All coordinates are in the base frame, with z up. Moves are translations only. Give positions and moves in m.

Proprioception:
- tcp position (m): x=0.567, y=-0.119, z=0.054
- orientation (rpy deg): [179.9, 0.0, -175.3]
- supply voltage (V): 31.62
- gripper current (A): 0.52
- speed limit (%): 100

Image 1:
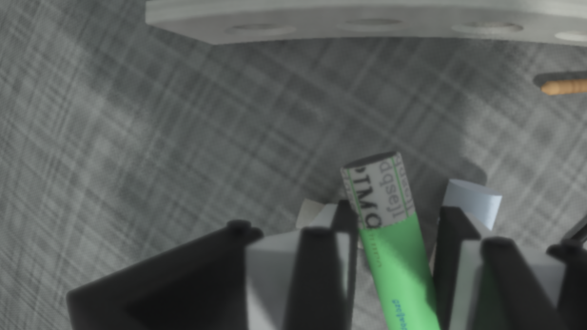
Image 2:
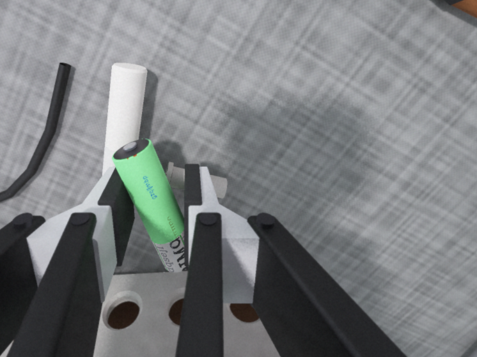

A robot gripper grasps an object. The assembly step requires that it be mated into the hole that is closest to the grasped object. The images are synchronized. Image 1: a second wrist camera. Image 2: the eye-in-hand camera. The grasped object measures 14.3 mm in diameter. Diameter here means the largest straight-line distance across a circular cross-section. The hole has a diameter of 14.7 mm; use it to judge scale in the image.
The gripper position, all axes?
x=0.567, y=-0.119, z=0.054

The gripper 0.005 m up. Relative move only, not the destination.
x=0.000, y=0.000, z=0.005
